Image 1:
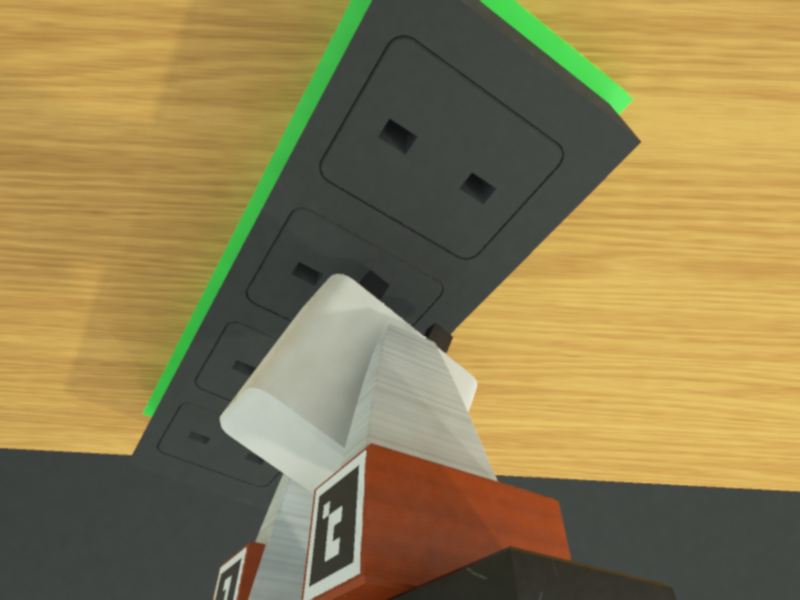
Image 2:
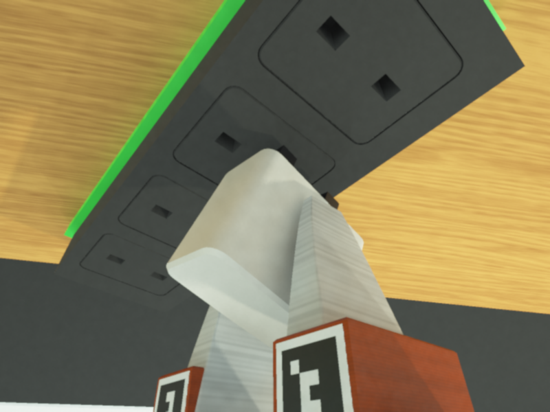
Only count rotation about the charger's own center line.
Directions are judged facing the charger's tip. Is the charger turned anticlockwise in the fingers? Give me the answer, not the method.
Yes
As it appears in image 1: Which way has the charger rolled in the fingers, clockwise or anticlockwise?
Clockwise
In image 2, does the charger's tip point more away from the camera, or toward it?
Away
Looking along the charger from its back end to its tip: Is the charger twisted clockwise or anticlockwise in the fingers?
Clockwise
